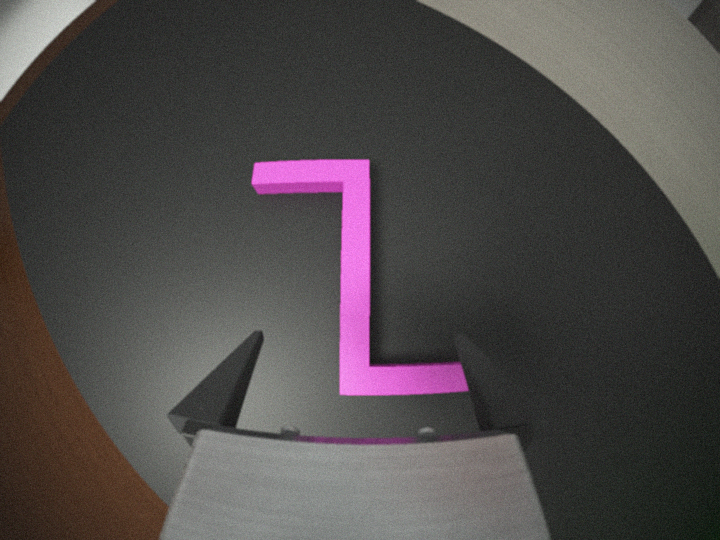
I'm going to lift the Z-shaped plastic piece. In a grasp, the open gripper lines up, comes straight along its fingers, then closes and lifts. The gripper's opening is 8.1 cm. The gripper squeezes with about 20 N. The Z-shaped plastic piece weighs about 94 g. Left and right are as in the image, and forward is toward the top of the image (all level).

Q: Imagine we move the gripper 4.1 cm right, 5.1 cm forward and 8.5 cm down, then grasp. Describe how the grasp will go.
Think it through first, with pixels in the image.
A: Open fingertips: [359, 262] and [470, 264]
Their height above the table: 1.0 cm
Way in: a finger hits the Z-shaped plastic piece at [356, 273].
Answer: A finger hits the Z-shaped plastic piece on the way in.
